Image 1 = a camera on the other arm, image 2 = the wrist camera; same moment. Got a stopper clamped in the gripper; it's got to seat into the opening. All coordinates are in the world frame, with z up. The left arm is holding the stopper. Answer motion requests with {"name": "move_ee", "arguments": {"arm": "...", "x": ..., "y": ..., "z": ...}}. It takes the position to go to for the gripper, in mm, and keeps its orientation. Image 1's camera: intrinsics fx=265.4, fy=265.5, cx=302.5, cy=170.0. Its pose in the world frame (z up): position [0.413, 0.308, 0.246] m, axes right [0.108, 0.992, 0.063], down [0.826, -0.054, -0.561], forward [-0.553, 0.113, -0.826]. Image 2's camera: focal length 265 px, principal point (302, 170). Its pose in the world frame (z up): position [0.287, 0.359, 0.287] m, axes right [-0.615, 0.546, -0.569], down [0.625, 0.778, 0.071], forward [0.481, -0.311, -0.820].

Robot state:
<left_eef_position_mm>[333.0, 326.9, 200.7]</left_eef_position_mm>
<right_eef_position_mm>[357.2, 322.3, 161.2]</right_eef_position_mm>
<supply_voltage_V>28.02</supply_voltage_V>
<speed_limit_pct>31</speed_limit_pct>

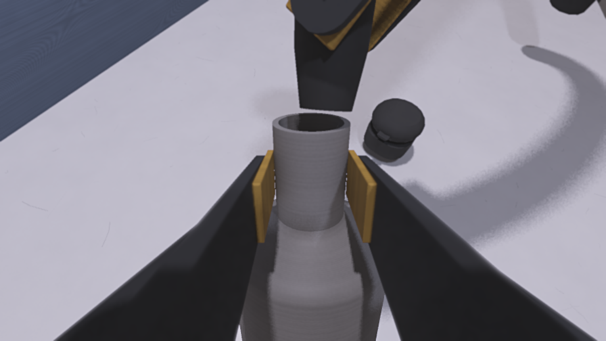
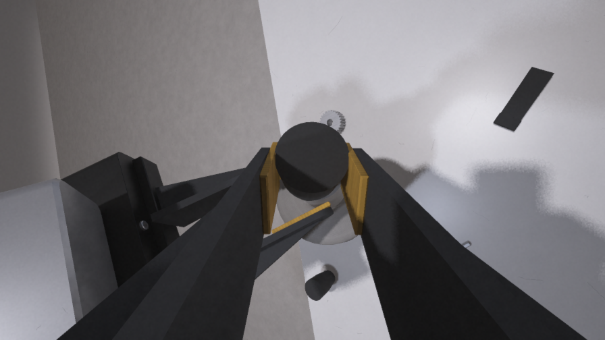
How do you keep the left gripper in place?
{"name": "move_ee", "arguments": {"arm": "left", "x": 333.0, "y": 326.9, "z": 200.7}}
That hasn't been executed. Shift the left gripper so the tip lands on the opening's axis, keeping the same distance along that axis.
{"name": "move_ee", "arguments": {"arm": "left", "x": 328.3, "y": 322.9, "z": 198.0}}
